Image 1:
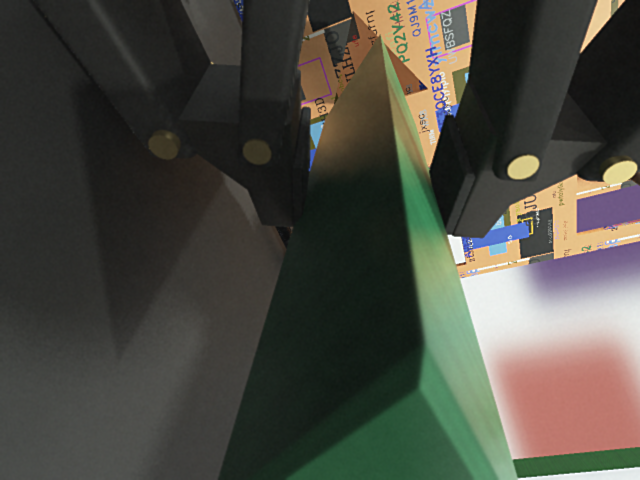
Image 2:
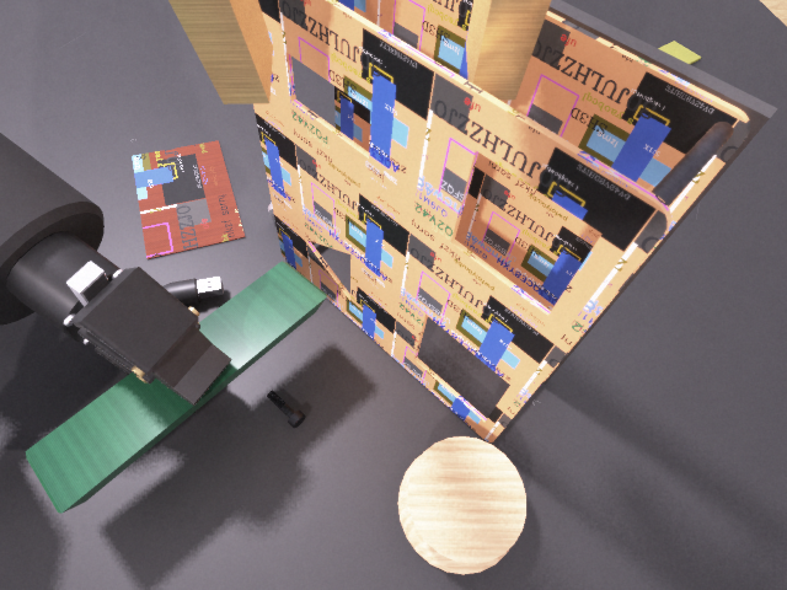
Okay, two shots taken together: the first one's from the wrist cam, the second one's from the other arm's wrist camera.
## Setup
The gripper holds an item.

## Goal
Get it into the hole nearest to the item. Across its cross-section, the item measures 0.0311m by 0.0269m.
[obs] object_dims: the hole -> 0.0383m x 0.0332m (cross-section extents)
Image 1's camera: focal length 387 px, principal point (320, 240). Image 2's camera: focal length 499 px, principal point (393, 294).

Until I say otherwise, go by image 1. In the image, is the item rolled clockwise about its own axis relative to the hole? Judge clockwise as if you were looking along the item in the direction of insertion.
yes

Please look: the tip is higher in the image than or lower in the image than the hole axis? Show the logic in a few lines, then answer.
Tip at (373, 93), hole at (370, 76)
Gap along the axis ≈ 17.0 mm
Pushed straight in, it lands at (371, 81)
Its miss has a component of 5.4 px down in the image
Scale that way ≈ 2.88 px/mm
Offset = 5.4 / 2.88 = 1.9 mm
So: lower

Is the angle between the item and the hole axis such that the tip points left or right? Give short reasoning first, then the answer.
Tip at (373, 93)
50 mm back along its center line: (374, 151)
If it were straight, that would be at (383, 148)
The difference has a component of 8.9 px left
At about 4.41 px/mm, that's 8.9 / 4.41 = 2.0 mm
Its rear end leans asin(2.0 / 50) = 2° that way, so its tip points right
So: right

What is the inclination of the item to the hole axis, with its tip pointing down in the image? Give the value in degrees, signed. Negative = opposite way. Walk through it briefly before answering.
Tip at (373, 93)
50 mm back along its center line: (374, 151)
If it were straight, that would be at (383, 148)
The difference has a component of 3.4 px down in the image
At about 4.21 px/mm, that's 3.4 / 4.21 = 0.8 mm
Its rear end leans asin(0.8 / 50) = 1° that way, so its tip points up in the image
So: -1
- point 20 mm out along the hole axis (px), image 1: (372, 89)
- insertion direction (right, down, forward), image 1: [0.07, -0.56, 0.82]
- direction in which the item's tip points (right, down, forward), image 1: [0.11, -0.57, 0.81]
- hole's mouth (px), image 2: (334, 265)
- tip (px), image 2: (309, 288)
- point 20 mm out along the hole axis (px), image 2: (302, 289)
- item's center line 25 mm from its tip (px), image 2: (266, 323)
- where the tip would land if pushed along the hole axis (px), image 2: (337, 268)
